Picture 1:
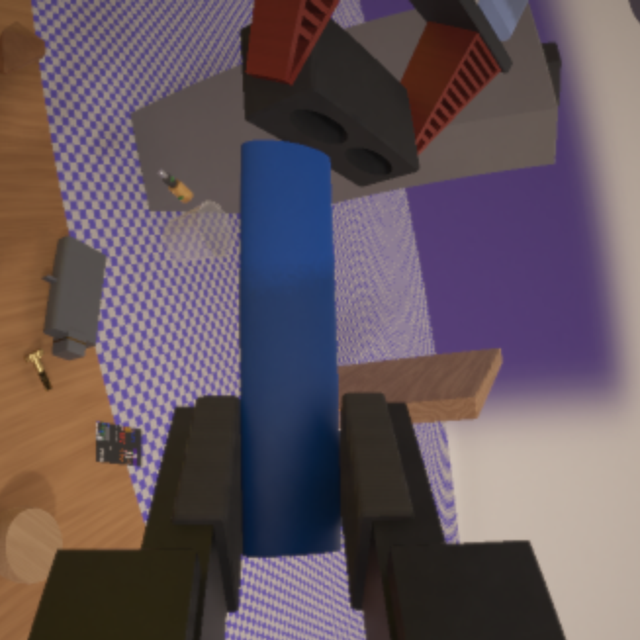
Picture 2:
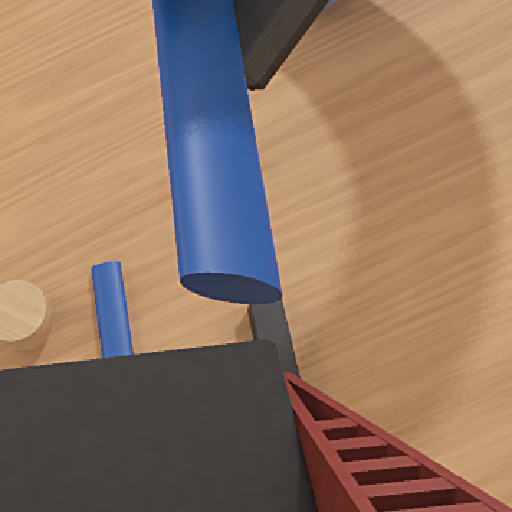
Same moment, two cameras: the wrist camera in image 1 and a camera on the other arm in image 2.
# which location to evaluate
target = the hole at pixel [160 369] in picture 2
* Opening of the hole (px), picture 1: (319, 127)
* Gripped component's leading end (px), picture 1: (286, 152)
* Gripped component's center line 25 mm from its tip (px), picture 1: (288, 249)
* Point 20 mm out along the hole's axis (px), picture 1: (326, 195)
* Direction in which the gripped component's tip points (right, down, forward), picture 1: [-0.02, -1.00, 0.01]
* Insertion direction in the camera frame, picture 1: [-0.08, -1.00, -0.06]
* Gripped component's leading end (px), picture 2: (232, 289)
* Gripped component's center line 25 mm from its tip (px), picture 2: (216, 171)
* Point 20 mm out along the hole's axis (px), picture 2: (142, 263)
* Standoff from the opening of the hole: 13.2 mm
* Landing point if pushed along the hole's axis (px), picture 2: (249, 360)
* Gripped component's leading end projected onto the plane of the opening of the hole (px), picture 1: (282, 106)
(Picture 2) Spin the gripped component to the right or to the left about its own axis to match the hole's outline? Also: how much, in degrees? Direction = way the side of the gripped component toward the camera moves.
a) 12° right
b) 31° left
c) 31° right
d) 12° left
b
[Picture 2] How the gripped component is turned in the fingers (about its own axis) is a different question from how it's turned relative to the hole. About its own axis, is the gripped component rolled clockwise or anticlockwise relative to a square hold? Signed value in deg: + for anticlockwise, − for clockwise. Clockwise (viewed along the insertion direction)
-23
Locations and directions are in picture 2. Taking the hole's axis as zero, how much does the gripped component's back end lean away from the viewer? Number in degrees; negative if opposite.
2
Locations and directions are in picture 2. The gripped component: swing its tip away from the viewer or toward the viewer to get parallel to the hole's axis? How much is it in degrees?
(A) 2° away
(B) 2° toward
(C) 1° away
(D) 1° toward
A
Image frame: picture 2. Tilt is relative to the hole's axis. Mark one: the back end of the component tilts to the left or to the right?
right
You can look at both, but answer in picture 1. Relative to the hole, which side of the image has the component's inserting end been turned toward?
Right
